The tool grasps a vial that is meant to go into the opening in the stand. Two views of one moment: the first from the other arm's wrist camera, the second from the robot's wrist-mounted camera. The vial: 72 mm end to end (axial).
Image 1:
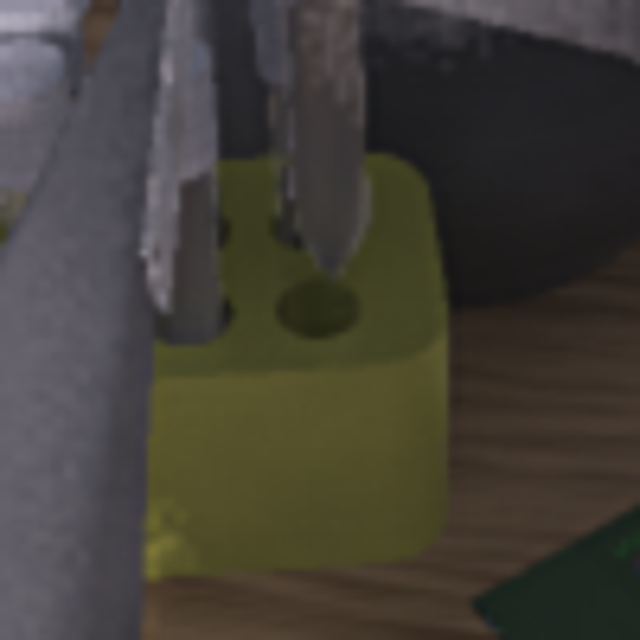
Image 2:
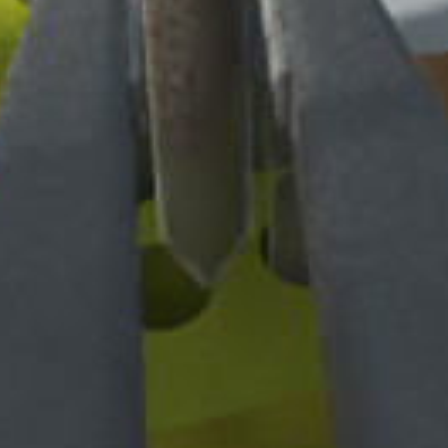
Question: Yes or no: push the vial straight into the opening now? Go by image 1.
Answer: No. Move the vial 0.002 m left and 0.005 m to the near side. Then push it straight in.
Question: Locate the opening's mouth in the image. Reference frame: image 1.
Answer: [318, 308]
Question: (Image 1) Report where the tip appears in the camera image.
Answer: [333, 271]
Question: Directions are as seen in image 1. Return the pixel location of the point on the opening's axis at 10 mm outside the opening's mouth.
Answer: [315, 249]
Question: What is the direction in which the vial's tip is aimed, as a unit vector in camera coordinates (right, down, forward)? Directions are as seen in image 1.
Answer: [-0.03, 0.83, 0.56]
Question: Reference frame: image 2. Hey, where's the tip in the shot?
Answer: [208, 279]
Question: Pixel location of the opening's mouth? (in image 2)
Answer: [160, 285]
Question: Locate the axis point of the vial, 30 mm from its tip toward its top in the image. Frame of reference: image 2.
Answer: [198, 67]
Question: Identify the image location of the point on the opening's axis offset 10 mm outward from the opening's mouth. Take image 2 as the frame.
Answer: [155, 221]
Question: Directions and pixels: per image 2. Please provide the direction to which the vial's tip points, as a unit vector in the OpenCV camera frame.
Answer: [0.02, 0.79, 0.62]
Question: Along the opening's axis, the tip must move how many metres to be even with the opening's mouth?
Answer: 0.002 m
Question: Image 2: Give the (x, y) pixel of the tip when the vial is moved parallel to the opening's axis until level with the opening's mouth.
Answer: [209, 291]
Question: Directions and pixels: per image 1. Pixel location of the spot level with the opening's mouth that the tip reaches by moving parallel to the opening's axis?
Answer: [334, 283]
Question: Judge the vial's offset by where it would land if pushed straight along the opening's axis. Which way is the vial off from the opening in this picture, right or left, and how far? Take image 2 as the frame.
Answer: Right, 5 mm
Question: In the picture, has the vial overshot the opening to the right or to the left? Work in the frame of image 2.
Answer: It has overshot to the right.
